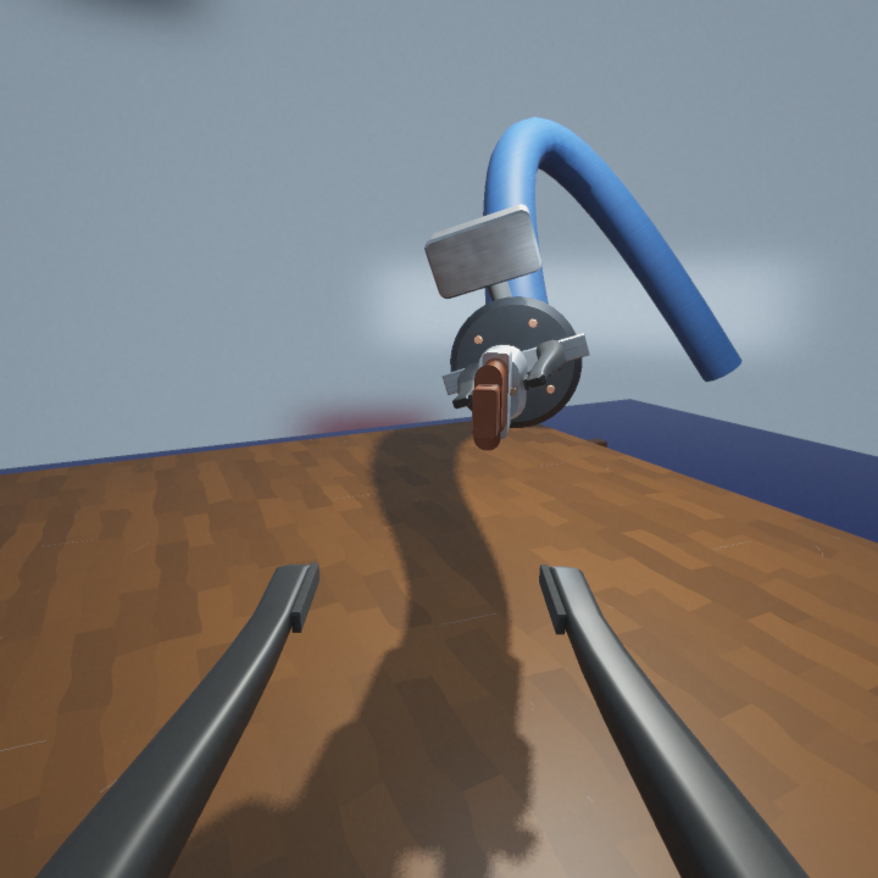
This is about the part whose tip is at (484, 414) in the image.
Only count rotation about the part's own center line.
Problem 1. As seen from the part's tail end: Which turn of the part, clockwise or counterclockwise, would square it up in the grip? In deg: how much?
Clockwise, 17 degrees
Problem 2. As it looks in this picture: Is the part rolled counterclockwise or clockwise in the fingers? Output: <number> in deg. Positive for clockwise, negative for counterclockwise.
17
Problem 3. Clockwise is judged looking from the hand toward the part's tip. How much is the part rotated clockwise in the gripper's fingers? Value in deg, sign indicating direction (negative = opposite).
-17
